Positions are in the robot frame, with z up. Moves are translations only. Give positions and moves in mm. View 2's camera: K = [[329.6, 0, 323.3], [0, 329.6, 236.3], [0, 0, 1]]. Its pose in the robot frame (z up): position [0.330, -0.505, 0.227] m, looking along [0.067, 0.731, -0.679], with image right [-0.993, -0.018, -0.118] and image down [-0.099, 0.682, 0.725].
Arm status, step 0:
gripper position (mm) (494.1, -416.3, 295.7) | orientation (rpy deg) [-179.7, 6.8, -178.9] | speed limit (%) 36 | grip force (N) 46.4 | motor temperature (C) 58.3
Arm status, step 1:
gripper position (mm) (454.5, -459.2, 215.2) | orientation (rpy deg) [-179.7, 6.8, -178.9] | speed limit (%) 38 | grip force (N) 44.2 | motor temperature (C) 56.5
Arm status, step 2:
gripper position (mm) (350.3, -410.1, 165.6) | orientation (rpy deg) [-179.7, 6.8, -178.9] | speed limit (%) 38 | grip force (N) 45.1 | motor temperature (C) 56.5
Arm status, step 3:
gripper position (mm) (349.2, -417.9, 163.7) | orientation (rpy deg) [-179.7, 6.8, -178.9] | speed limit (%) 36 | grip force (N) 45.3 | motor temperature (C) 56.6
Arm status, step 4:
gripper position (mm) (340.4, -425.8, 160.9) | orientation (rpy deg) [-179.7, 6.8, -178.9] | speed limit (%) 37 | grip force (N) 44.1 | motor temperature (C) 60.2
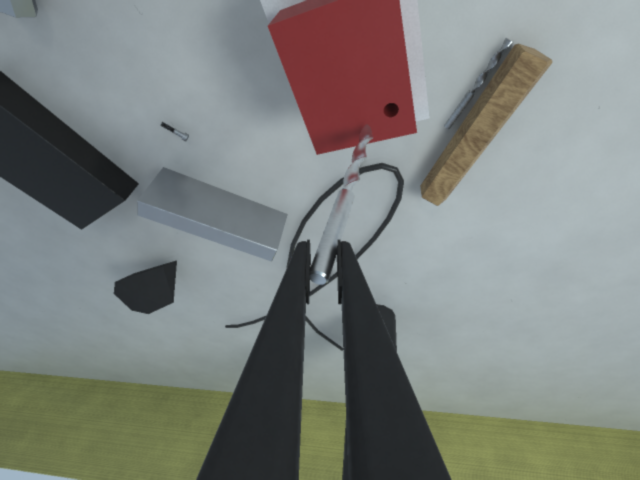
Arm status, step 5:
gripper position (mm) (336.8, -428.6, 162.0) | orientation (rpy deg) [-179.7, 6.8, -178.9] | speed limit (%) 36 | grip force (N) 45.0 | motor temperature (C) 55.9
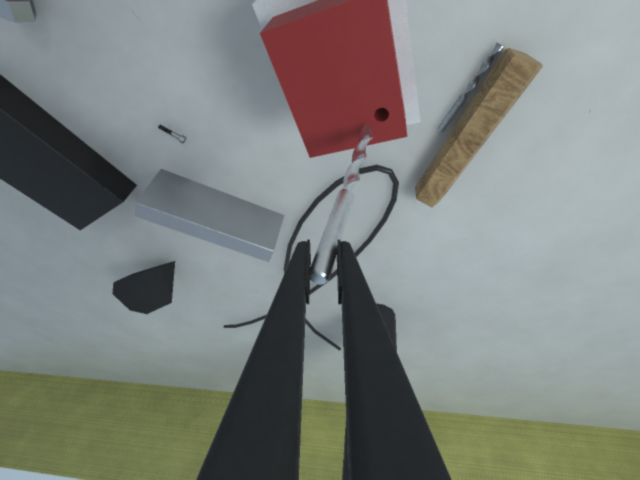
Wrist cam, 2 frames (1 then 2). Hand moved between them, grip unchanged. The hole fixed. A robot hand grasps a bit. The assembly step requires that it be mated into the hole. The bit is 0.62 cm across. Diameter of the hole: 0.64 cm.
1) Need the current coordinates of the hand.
(336.8, -428.6, 162.0)
